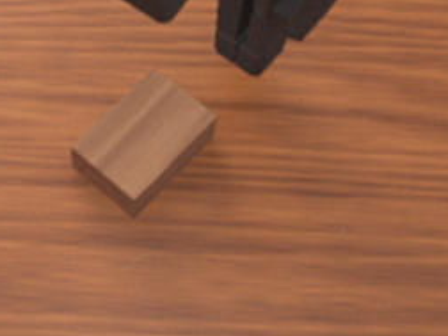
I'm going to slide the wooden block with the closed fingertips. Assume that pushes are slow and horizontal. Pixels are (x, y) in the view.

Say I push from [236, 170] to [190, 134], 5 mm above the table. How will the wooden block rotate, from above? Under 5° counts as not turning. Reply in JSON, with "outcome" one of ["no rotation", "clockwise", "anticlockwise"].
{"outcome": "anticlockwise"}
